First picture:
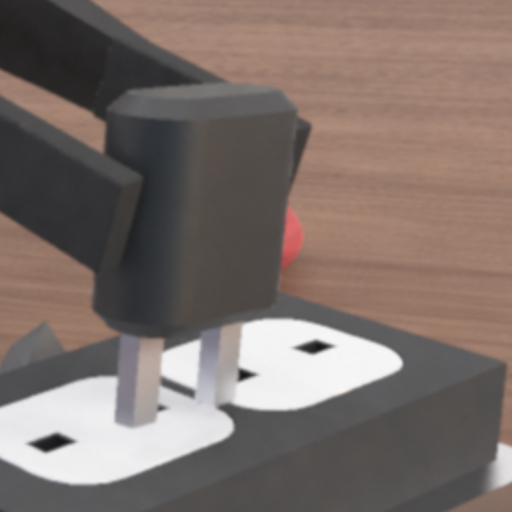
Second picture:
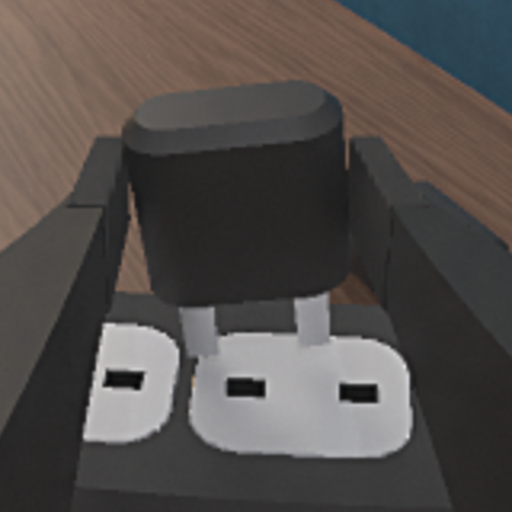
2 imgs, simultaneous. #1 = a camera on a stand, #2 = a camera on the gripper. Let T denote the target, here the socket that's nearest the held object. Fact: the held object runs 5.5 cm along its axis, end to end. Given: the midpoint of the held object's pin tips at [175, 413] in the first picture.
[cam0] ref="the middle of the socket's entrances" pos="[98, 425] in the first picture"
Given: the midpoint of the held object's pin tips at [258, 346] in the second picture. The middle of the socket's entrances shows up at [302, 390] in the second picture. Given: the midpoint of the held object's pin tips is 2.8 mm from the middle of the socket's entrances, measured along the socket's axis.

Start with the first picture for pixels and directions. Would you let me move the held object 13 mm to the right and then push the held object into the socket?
Not yet. That move goes the wrong way. Swing the held object's rear end 3 degrees to the left and 7 degrees toward the viewer, pivoting on its tip. Roll it 5 degrees clockwise, as seen from its rear end. Shift the held object 13 mm to the left. Then slide it straight in.

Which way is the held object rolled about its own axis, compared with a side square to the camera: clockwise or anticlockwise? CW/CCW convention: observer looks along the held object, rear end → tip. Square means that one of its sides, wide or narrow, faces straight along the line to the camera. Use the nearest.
clockwise
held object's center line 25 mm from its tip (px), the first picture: [188, 271]
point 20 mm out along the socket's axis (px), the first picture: [100, 317]
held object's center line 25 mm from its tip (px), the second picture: [247, 247]
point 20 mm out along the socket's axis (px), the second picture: [309, 310]
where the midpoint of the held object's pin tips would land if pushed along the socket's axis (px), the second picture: [258, 356]
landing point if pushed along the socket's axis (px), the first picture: [175, 428]

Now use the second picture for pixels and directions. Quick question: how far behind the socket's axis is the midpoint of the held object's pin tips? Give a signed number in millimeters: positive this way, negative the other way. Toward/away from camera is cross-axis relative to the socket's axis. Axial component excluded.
9

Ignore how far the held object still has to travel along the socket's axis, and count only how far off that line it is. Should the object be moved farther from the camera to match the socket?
No
